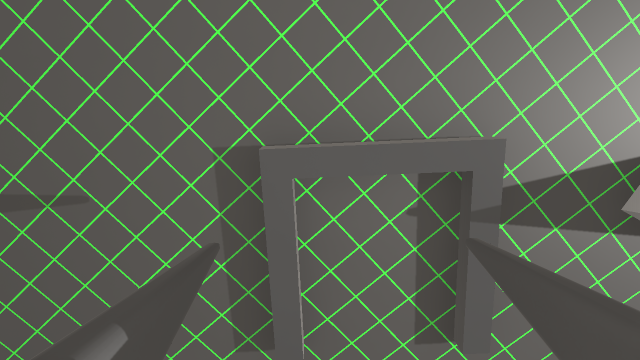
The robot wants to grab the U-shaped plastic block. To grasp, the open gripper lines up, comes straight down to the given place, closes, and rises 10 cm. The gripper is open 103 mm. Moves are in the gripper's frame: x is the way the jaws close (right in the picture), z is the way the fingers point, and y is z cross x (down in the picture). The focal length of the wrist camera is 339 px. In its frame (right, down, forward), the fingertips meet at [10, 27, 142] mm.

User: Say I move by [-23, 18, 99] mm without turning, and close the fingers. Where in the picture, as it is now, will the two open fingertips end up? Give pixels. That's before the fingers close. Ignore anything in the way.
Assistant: [228, 213] and [372, 211]

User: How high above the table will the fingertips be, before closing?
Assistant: 5 mm

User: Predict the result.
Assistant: It's held firmly, and lifts cleanly.
